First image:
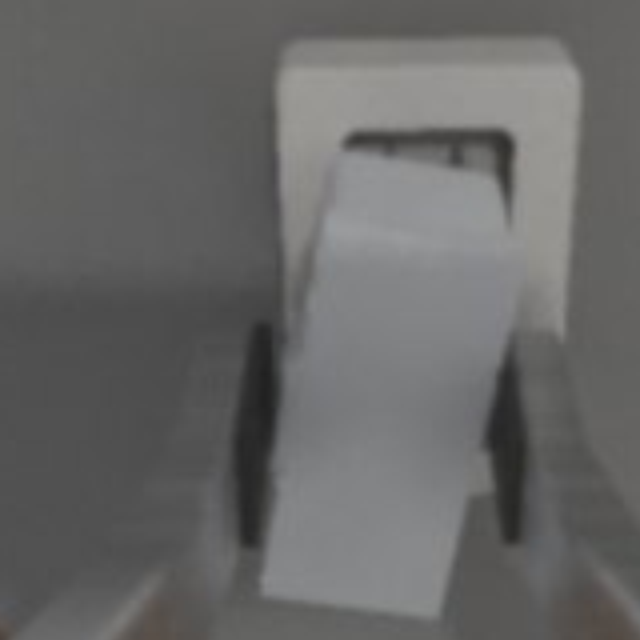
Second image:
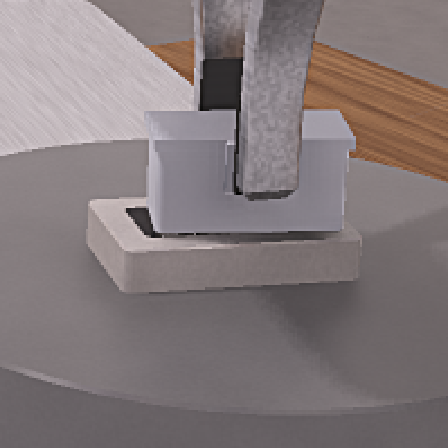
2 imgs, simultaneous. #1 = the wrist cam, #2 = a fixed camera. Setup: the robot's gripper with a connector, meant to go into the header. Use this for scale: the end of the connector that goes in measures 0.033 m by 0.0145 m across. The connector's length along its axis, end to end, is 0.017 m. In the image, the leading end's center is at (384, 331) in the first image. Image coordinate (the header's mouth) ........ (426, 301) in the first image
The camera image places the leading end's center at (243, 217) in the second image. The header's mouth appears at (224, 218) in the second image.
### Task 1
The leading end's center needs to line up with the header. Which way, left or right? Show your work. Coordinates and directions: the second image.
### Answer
Leading end at (243, 217), header at (224, 218)
Gap along the axis ≈ 1.5 mm
Pushed straight in, it lands at (243, 225)
Its miss has a component of 19.0 px right
Scale that way ≈ 5.67 px/mm
Offset = 19.0 / 5.67 = 3.4 mm
So: Left

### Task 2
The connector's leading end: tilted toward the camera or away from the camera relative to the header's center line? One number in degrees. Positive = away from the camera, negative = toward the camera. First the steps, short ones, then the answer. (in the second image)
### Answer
If it were straight, the connector would be seen about 70° from end-on
It's seen about 68° from end-on
Its rear end leans 70 - 68 = 2° toward the camera, so its leading end points away from the camera
So: 2

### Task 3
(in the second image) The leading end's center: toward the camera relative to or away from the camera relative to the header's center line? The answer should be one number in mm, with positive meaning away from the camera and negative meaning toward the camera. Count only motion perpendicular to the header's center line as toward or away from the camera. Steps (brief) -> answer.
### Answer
The second image: leading end at (243, 217), header at (224, 218)
The first image: leading end at (384, 331), header at (426, 301)
Let g be the gap along the axis, d the offset away from the second image's camera, and s the offset to the right in the second image
s ≈ 3.4 mm
In the second image it looks 0.4 mm out along the axis: 0.94 g + 0.34 d = 0.4
In the first image it looks -4.1 mm across the axis (right is positive): 0.89 d - 0.46 s = -4.1
Solving: g = 1.5 mm, d = -2.8 mm
So: -2.8

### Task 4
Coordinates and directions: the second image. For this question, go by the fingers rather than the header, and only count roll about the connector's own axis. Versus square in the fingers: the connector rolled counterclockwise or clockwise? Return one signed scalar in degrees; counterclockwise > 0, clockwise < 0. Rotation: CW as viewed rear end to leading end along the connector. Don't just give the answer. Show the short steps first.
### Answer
Across its leading end, its midline runs from (150, 218) to (336, 216)
Square in the fingers, that would run from (153, 224) to (331, 210)
So it's rolled about 10° clockwise
So: -10

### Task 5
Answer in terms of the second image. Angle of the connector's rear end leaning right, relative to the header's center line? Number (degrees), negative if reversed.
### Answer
-1

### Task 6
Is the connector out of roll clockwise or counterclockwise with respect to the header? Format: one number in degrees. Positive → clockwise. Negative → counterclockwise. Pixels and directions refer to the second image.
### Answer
10

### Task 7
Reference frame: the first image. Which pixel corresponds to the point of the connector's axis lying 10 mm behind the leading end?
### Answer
(385, 388)

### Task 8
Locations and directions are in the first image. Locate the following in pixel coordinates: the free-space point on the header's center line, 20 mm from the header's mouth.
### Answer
(441, 428)

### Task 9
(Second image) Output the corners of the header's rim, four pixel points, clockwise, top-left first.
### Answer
(122, 208), (297, 200), (327, 228), (146, 237)

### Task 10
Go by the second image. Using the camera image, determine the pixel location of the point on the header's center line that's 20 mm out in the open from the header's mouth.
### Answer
(233, 109)

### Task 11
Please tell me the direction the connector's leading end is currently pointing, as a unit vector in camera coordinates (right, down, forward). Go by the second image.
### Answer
[-0.05, 0.90, 0.43]

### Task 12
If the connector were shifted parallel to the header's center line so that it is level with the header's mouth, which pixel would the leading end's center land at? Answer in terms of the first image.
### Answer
(384, 323)
